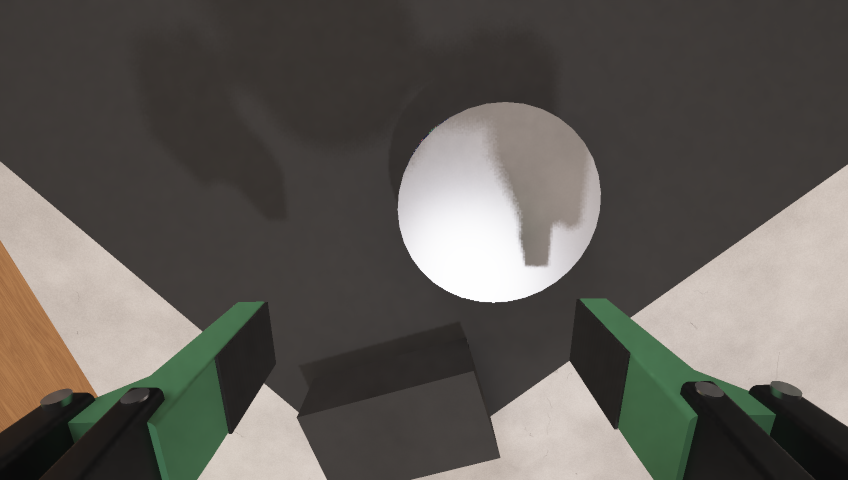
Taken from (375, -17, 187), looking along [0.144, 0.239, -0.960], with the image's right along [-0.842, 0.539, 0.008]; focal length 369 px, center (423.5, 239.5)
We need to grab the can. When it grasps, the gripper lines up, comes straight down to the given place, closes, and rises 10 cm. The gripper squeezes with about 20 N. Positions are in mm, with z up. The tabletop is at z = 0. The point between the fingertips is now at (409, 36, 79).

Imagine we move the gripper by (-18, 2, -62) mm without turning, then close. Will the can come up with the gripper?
No.

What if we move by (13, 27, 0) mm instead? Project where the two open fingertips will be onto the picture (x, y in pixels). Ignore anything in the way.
(291, 408) and (572, 405)

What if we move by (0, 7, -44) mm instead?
(319, 293) and (540, 290)

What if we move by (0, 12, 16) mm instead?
(277, 392) and (610, 388)

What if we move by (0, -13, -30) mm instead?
(281, 270) and (528, 267)
